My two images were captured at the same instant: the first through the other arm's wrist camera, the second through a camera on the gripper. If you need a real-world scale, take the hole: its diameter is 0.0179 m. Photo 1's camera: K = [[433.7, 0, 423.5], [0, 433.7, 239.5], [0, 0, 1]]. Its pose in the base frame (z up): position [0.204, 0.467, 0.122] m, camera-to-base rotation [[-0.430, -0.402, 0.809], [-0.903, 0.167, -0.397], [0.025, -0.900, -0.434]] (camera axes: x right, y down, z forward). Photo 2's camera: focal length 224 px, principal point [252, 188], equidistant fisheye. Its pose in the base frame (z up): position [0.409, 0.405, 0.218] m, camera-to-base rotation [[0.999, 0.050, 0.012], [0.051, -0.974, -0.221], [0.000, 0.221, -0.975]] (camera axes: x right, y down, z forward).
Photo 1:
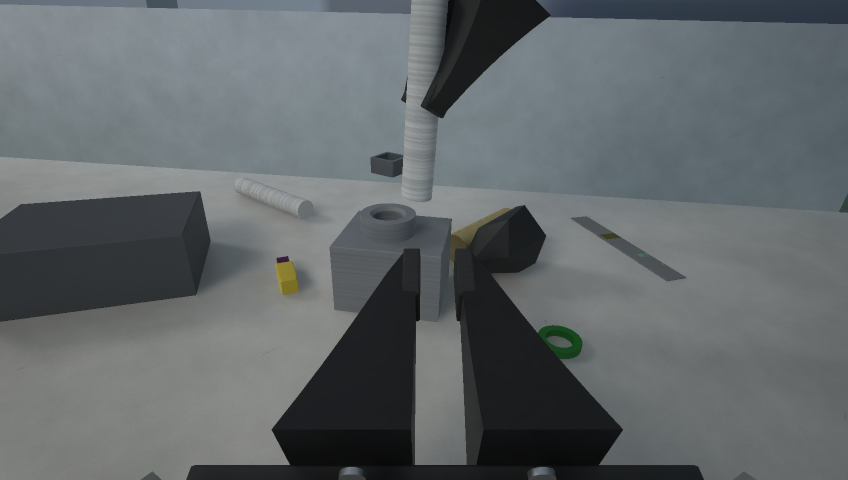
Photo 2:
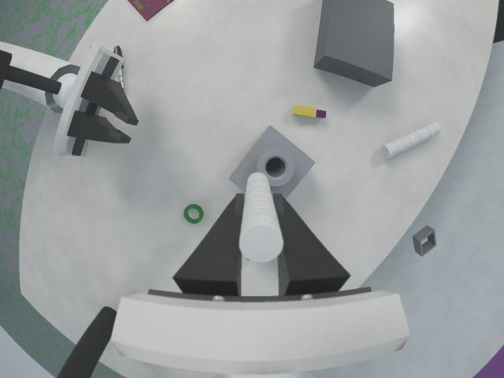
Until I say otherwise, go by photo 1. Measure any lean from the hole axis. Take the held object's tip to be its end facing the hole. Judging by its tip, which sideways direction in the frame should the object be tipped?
Right

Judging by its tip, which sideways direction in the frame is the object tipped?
Left

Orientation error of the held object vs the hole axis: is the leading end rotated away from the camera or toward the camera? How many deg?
0.6° toward

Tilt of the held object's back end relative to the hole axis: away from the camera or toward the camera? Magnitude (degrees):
0.6° away

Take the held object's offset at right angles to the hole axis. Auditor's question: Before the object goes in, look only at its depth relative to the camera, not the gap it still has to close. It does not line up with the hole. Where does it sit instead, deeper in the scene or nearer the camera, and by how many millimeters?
Nearer the camera, 10.0 mm

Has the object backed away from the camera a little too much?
No
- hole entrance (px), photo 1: [388, 213]
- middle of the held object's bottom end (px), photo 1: [416, 197]
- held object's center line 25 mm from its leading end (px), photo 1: [419, 153]
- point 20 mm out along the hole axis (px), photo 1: [387, 181]
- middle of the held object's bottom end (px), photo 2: [257, 182]
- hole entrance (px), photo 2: [275, 167]
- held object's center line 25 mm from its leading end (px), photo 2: [258, 191]
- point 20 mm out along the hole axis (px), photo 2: [278, 171]
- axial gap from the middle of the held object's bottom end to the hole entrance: 14.1 mm
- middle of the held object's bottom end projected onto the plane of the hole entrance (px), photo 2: [257, 179]
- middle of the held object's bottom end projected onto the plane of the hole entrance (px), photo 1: [416, 219]

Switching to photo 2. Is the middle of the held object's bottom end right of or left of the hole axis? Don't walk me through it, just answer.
left

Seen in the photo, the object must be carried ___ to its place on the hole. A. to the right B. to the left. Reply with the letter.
A
